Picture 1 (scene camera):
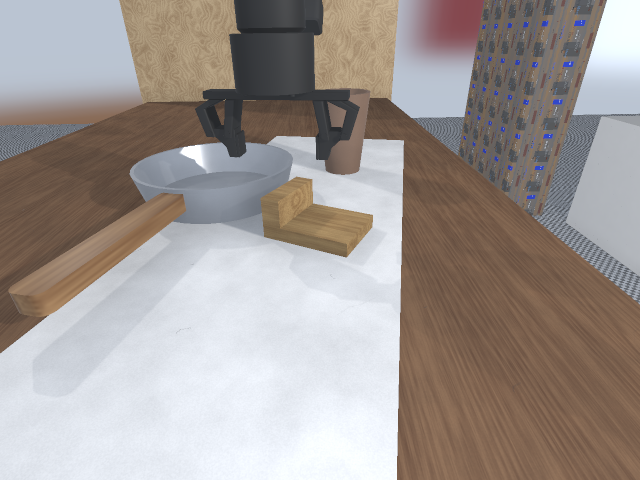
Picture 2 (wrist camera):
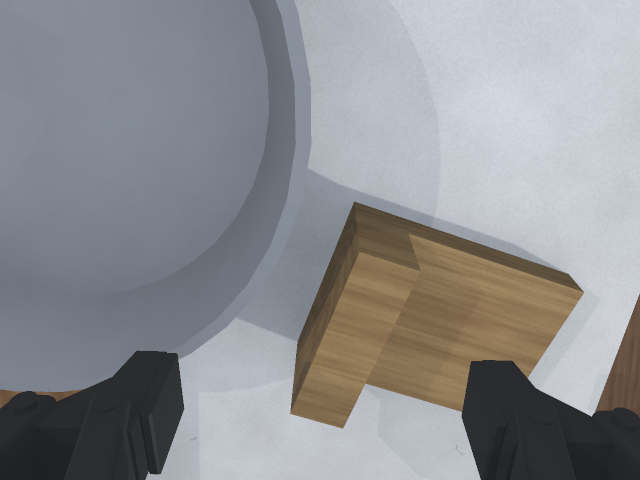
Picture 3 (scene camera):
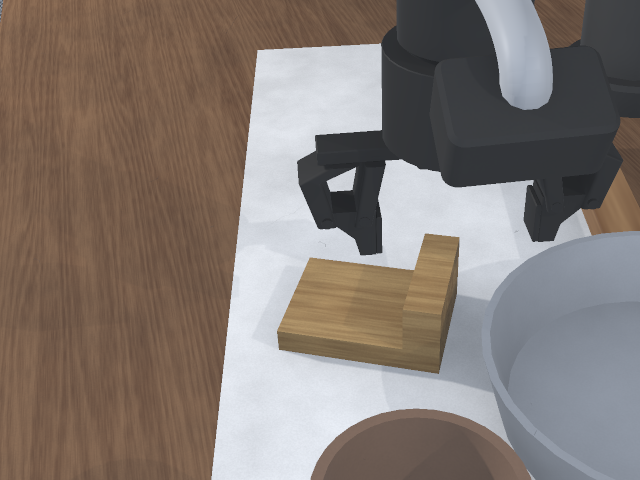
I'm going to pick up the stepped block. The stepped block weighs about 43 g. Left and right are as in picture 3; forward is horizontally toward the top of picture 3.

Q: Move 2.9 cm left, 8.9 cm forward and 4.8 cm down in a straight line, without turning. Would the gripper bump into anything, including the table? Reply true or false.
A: false
